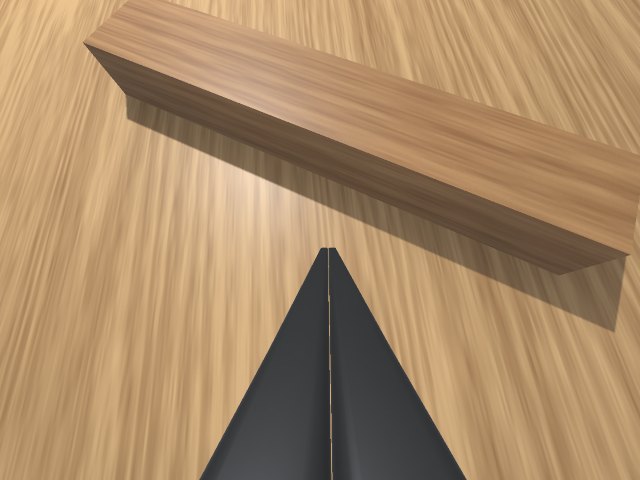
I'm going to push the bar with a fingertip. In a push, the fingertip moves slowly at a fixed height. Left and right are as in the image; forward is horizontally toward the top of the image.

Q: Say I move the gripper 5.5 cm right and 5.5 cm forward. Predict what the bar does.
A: It slides, and turns counterclockwise by about 15° (seen from above).
